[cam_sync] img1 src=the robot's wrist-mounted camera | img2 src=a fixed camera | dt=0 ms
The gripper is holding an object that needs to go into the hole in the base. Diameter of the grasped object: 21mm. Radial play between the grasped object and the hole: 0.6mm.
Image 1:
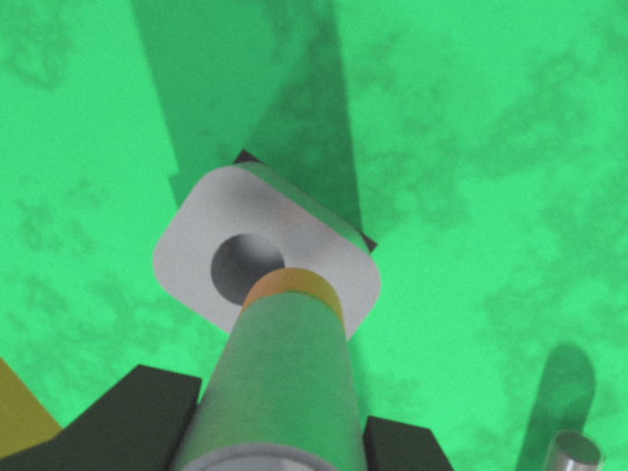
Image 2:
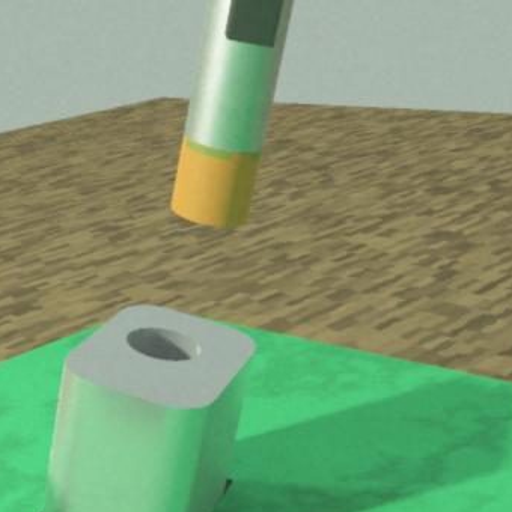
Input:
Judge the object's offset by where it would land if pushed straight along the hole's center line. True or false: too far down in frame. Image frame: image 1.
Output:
False
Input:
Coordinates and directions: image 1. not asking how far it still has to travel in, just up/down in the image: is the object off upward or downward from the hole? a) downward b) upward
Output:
b
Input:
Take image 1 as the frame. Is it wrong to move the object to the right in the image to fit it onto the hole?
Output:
Yes
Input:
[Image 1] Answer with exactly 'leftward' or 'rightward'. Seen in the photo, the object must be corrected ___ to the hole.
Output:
leftward
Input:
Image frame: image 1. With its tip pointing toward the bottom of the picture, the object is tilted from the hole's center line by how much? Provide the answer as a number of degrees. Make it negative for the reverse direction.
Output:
0
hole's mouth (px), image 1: (247, 270)
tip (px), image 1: (292, 315)
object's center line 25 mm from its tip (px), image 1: (286, 360)
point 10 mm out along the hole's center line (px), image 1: (243, 278)
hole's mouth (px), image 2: (163, 344)
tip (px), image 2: (209, 214)
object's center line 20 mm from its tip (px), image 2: (223, 141)
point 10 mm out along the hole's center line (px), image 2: (169, 313)
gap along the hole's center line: 46.3 mm
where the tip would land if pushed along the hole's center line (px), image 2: (179, 367)
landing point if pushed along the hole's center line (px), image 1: (299, 267)
